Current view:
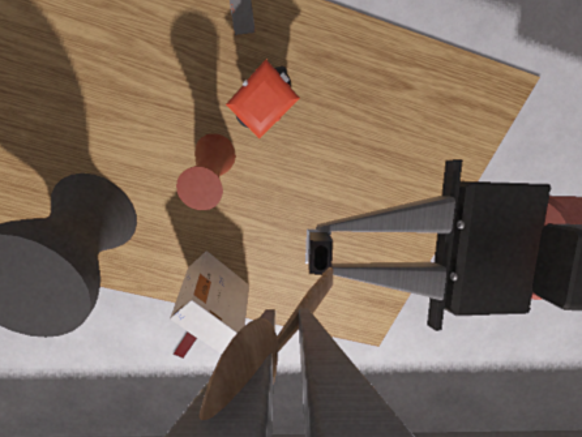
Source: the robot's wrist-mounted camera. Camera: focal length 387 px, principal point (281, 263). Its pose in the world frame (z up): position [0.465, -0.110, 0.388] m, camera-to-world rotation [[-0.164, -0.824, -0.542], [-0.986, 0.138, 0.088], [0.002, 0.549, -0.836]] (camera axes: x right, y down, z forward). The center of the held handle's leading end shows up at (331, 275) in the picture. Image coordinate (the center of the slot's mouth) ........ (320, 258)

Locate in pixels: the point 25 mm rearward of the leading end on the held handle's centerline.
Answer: (321, 288)
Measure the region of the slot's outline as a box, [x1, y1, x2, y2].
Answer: [313, 245, 328, 270]
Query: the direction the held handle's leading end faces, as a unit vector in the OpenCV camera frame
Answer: [0.30, -0.20, 0.93]
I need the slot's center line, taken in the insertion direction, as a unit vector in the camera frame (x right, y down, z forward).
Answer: [0.05, -0.21, 0.98]
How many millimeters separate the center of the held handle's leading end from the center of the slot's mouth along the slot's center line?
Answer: Can't tell exactly when looking along the axis: probably 22 to 44 mm. A look from the side would settle it.
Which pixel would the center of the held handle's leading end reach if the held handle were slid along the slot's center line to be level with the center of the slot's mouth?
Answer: (328, 263)
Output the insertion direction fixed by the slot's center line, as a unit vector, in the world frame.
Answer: [-0.37, 0.01, -0.93]
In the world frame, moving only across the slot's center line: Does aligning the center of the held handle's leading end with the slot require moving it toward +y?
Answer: yes
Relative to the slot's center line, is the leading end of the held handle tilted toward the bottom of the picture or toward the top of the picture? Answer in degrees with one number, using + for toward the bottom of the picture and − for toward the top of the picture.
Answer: 0
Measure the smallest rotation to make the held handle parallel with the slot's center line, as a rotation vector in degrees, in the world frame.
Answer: [13, -2, -5]
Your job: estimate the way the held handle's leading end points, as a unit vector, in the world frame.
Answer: [-0.39, -0.24, -0.89]
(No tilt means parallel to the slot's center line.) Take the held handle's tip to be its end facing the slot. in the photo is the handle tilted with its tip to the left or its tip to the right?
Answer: right
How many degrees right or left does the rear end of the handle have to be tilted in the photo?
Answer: 14° right.
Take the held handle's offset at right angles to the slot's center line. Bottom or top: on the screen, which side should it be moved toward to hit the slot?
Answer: top
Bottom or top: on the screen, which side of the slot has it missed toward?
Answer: bottom
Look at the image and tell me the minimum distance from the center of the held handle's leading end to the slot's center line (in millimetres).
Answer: 5.1
